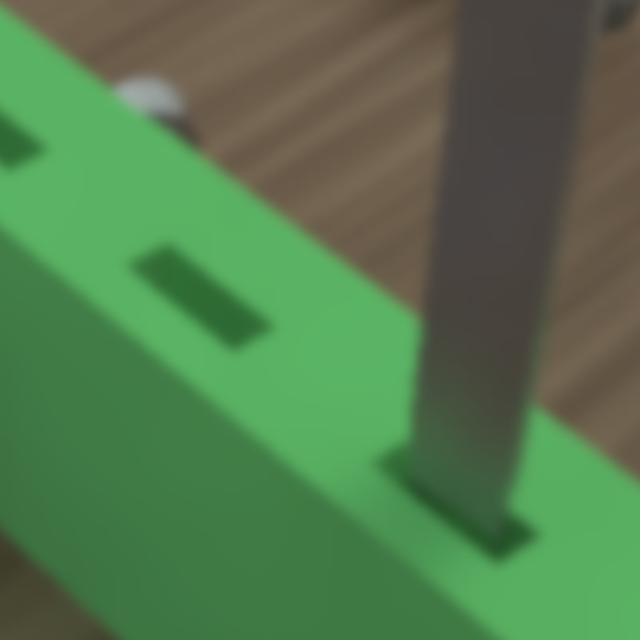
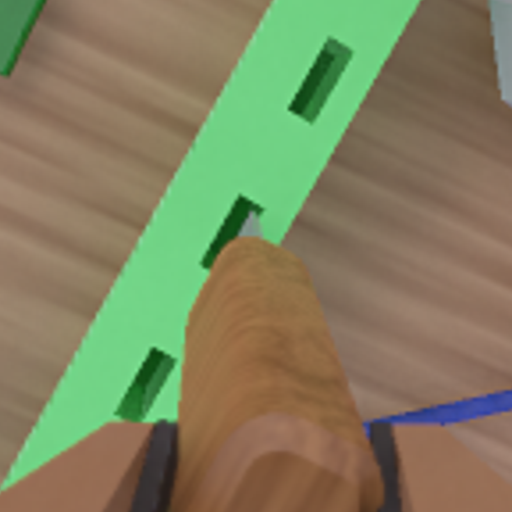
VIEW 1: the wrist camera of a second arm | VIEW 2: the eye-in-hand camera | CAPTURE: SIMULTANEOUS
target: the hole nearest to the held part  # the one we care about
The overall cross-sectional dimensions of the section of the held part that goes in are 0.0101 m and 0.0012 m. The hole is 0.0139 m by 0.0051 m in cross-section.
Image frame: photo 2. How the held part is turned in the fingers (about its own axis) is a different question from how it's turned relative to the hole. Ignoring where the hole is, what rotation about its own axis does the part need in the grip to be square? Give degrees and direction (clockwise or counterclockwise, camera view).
28.3° counterclockwise

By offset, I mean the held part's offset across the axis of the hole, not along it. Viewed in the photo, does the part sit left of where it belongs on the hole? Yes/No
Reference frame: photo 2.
No

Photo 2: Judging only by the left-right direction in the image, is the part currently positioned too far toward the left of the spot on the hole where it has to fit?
No

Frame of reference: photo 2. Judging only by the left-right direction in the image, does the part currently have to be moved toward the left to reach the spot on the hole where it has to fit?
Yes

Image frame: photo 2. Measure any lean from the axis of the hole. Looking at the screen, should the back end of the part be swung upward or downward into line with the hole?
upward
